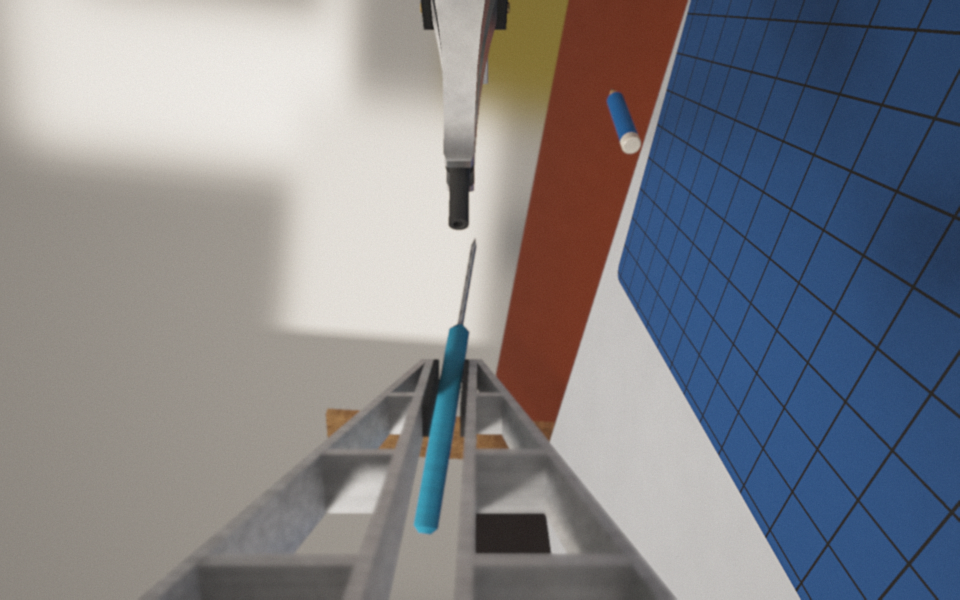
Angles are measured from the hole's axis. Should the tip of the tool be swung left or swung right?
It should be swung left.
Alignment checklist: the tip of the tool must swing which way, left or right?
left
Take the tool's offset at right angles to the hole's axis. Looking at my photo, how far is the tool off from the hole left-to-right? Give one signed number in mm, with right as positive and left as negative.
+5 mm
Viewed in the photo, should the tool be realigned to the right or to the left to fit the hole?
Left
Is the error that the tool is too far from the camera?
Yes
